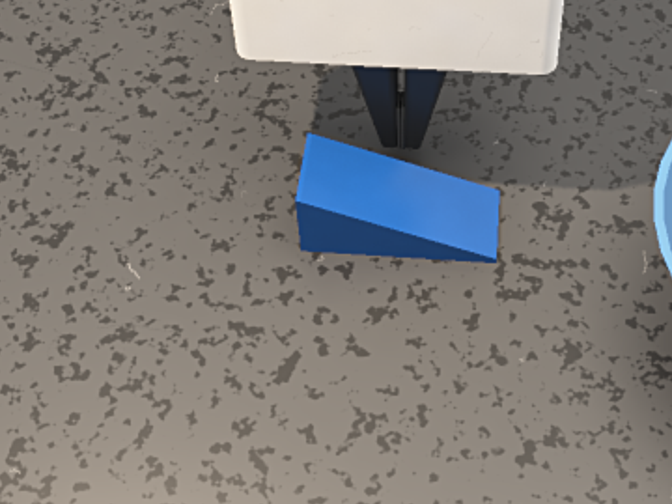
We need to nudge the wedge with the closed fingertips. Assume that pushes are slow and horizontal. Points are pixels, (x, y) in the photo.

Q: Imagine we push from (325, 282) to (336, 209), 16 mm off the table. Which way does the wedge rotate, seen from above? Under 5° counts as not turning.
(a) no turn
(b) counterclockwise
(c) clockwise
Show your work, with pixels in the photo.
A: In the photo, it goes mostly up.
The center of mass is at (374, 204). Projected to the push's height, it's at (374, 197).
The push's line passes left of the center of mass.
Pushing up, left of the center of mass, turns it clockwise.
Answer: c
